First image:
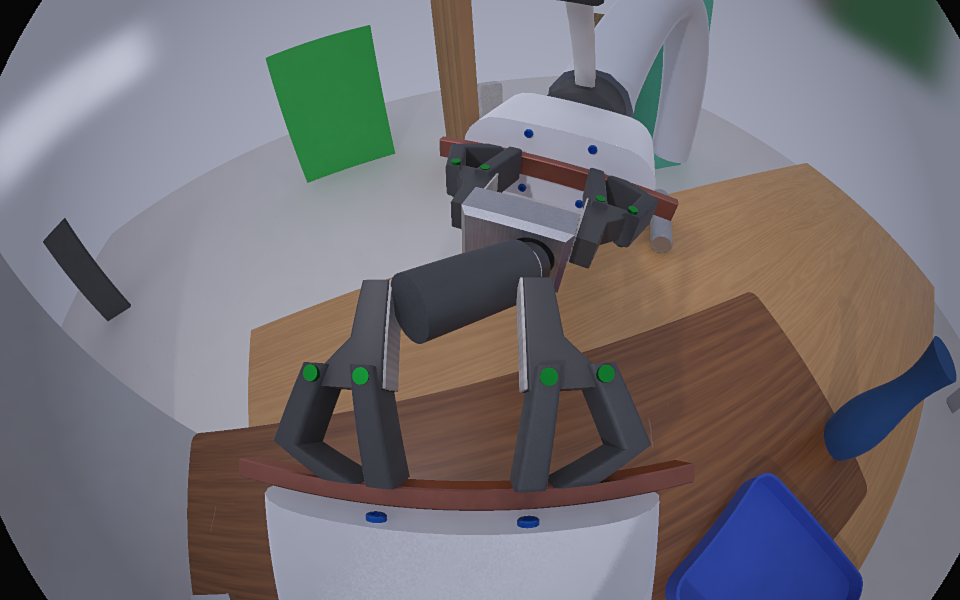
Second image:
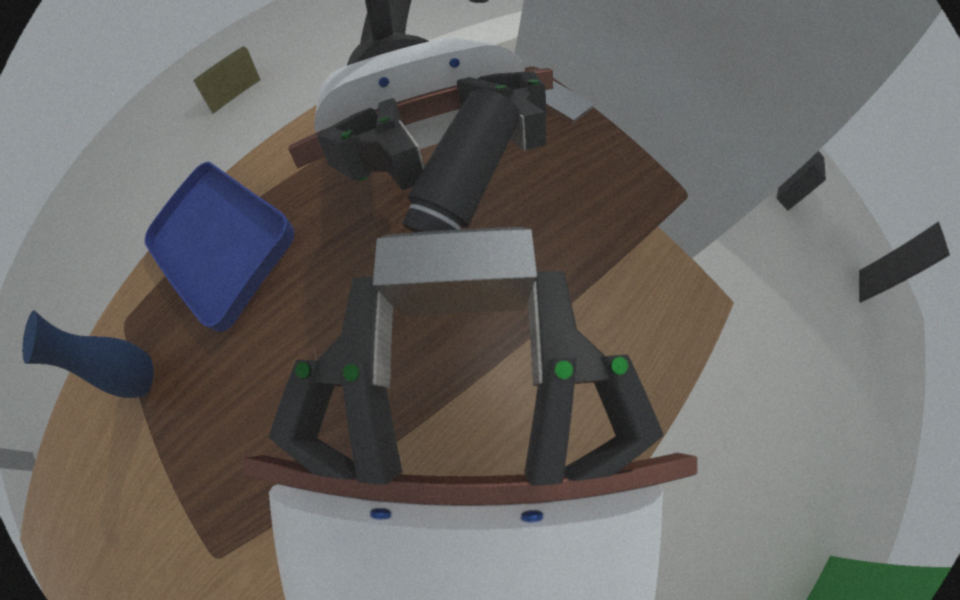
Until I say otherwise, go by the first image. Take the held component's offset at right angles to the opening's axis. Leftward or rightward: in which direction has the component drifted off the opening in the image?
Rightward
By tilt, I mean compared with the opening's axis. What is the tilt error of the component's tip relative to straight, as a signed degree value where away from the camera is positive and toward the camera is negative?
+13°
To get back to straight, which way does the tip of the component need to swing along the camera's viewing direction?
Toward the camera
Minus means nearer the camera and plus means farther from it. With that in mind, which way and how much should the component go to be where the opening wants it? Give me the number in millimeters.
+1.0 mm
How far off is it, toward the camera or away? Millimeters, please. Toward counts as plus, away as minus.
+1.0 mm
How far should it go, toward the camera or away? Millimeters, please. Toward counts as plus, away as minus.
-1.0 mm
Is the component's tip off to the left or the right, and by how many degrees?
The right, 30°
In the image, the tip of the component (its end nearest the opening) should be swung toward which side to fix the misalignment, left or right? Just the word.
left
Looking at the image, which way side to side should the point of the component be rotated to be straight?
Left
